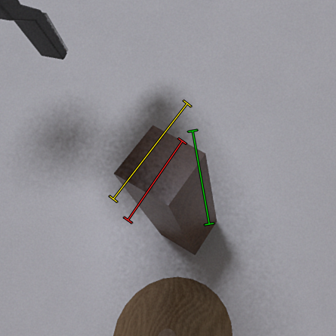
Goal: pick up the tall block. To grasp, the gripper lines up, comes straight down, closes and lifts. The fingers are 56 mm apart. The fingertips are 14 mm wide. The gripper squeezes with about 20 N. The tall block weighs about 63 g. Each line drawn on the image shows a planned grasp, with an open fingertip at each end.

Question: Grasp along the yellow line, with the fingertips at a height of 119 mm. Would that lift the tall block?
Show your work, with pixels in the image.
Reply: Open fingertips: (113, 198) and (187, 103)
Way in: clear.
Between the pads: nothing. They close 11 mm short of it.
Answer: No
